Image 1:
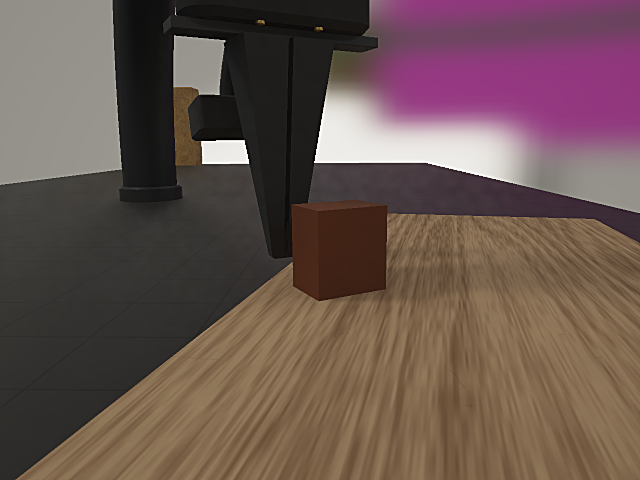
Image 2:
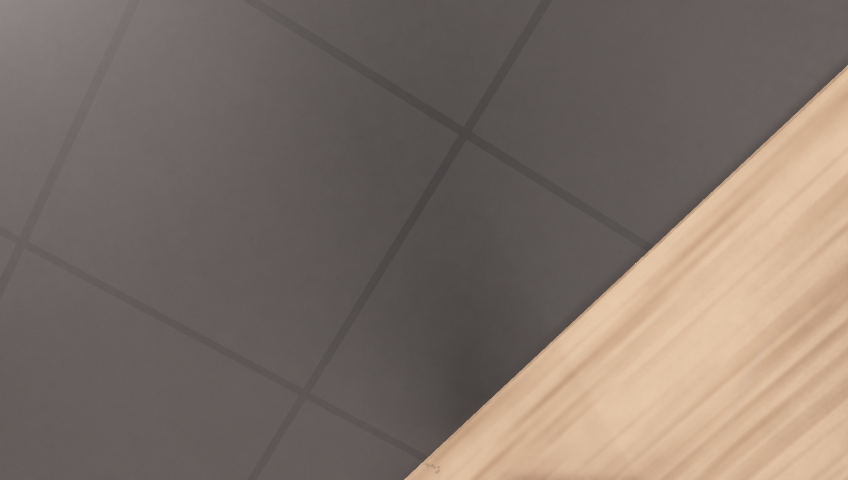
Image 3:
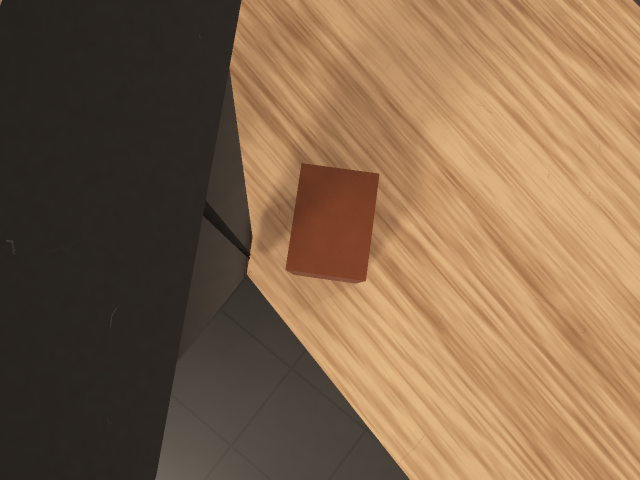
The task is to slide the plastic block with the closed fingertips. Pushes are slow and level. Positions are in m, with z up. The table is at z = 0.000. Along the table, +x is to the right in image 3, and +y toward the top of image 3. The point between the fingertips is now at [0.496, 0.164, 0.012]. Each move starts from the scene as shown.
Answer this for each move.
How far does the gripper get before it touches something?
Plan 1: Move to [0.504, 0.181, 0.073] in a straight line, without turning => All the way
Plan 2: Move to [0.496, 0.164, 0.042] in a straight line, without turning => All the way
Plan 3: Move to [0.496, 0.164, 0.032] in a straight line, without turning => All the way
